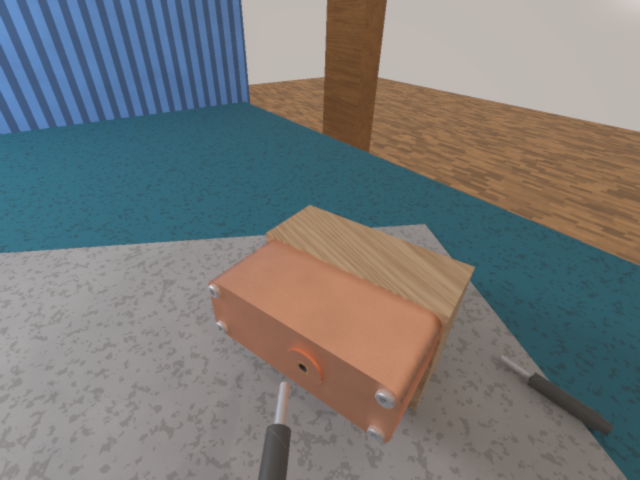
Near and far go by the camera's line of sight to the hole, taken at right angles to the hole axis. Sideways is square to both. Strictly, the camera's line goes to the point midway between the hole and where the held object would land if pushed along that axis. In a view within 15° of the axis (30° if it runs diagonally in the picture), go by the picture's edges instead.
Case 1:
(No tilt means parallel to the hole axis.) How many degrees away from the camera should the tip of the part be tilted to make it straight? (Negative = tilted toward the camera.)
-18°
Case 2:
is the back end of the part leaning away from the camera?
no
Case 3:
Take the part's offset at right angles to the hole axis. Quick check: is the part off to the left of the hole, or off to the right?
It's off to the left.
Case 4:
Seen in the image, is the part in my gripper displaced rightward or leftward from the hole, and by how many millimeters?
Leftward, 1.1 mm
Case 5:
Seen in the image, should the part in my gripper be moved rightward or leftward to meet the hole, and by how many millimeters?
Rightward, 1.1 mm
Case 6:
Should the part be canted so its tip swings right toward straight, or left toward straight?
Right
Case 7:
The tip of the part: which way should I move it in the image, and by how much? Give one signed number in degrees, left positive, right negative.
-29°
